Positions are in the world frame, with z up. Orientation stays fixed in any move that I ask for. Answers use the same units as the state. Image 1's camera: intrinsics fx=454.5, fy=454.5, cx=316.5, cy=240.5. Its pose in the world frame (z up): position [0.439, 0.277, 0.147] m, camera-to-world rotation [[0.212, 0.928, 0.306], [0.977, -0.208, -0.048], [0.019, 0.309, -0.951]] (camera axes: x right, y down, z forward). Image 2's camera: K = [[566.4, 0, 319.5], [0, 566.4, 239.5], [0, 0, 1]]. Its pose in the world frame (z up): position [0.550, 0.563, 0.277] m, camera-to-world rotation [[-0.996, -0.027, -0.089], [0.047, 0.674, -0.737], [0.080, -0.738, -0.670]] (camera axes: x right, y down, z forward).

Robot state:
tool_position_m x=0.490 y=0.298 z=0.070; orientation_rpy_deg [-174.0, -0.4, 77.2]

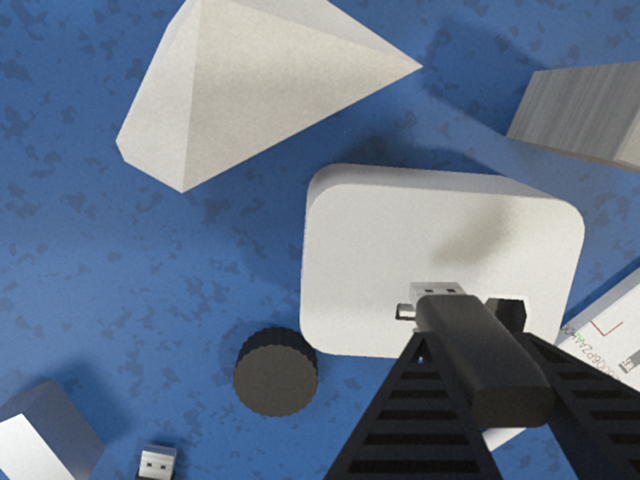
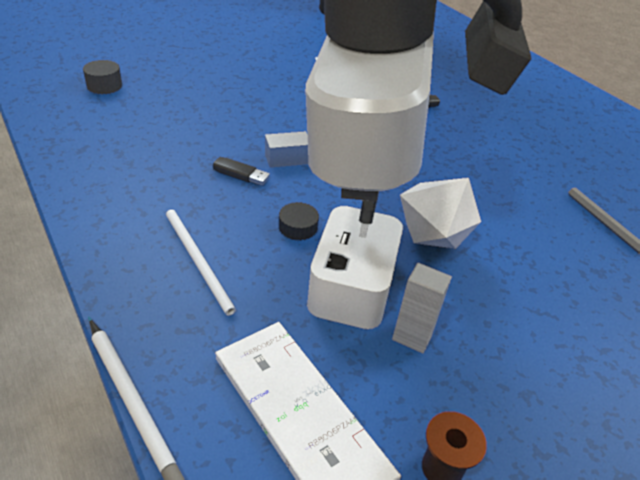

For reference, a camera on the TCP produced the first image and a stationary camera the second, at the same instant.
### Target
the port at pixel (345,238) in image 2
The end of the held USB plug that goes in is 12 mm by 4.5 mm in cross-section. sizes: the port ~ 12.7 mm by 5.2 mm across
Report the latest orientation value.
[-174.0, -0.4, 77.2]
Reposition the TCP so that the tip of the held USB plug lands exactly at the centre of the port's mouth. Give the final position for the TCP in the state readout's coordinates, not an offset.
x=0.500 y=0.295 z=0.061
